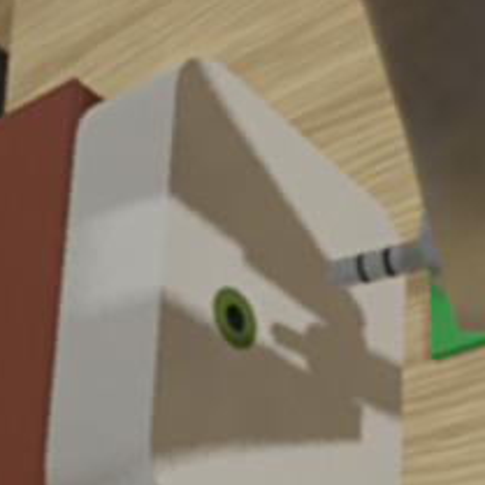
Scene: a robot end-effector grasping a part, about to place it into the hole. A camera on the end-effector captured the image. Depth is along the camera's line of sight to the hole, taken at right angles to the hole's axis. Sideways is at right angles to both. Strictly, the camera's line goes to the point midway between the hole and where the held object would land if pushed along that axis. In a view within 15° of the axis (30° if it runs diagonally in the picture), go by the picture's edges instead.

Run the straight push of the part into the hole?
No. Tilt the part's rear end 4° up in the image and 6° towards the camera, pivoting on its tip. Shift the part 1.1 mm down in the image and 0.7 mm away from the camera. Then slide it straight in.
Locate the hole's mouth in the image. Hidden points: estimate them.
(235, 318)
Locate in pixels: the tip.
(332, 276)
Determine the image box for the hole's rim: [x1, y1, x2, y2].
[225, 303, 245, 332]
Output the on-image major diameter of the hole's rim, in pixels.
30 px
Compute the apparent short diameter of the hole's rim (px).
18 px
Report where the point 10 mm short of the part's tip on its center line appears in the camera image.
(406, 258)
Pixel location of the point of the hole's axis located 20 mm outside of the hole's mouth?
(358, 278)
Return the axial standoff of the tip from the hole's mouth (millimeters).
17.0 mm
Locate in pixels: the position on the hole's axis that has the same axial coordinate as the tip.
(338, 284)
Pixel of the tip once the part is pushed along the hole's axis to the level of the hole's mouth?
(228, 310)
